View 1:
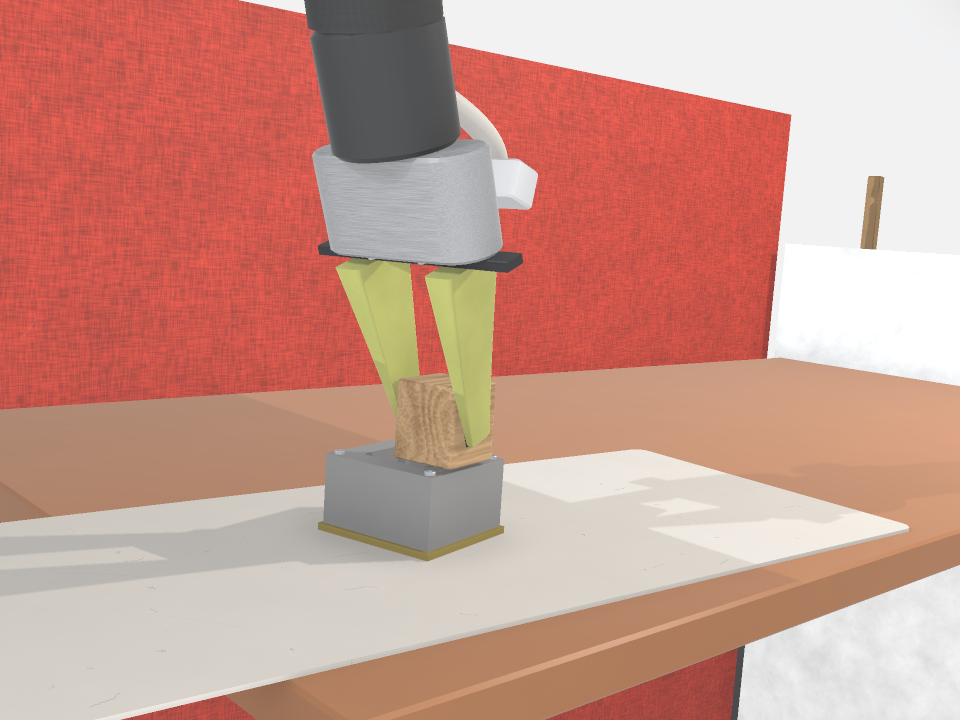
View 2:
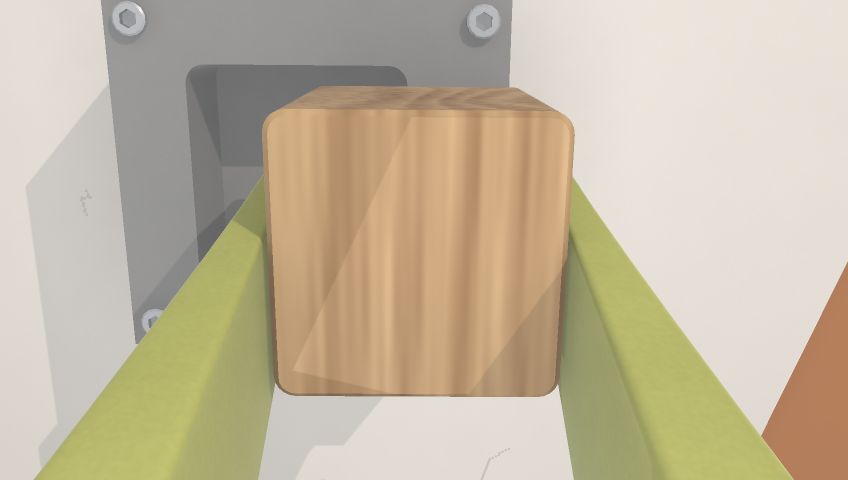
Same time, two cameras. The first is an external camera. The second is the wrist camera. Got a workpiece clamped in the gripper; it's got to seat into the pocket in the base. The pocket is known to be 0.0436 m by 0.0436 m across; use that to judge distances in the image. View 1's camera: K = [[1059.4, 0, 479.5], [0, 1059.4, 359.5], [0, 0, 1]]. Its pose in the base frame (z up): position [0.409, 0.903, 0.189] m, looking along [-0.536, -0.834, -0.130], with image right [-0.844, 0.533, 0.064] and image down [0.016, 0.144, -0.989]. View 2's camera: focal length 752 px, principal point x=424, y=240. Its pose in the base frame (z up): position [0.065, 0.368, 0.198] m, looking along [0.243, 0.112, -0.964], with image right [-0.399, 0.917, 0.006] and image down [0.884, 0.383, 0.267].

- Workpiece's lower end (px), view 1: x=442, y=458
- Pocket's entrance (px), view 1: x=413, y=455
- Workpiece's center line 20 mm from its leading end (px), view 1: x=444, y=424
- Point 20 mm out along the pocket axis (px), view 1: x=415, y=422
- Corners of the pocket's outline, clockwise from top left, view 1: x=362, y=453, x=408, y=443, x=464, y=456, x=420, y=467
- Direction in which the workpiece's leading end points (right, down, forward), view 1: [-0.06, 0.99, 0.13]
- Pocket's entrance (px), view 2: x=299, y=175
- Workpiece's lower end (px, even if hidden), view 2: x=418, y=194
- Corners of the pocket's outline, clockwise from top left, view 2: x=184, y=64, x=407, y=66, x=407, y=277, x=199, y=276
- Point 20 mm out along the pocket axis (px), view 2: x=282, y=196
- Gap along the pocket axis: 2.8 mm
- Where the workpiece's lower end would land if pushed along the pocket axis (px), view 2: x=418, y=191
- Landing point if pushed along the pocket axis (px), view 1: x=442, y=463
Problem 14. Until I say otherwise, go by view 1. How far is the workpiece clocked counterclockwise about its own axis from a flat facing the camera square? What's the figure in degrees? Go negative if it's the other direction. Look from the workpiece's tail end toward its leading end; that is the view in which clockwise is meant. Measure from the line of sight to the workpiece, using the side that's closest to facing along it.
-36
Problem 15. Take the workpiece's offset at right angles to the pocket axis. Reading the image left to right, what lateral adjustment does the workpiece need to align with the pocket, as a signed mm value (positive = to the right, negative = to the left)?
-17.4 mm
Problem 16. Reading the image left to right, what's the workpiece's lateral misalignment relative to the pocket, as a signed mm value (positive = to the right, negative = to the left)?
+17.4 mm
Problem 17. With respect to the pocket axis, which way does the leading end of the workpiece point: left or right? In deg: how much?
0°
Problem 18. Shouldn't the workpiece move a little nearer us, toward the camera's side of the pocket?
No
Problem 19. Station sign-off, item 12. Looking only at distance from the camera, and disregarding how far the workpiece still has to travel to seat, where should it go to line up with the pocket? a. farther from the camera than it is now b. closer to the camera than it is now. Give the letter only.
a
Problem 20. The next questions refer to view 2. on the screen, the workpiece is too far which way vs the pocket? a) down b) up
a
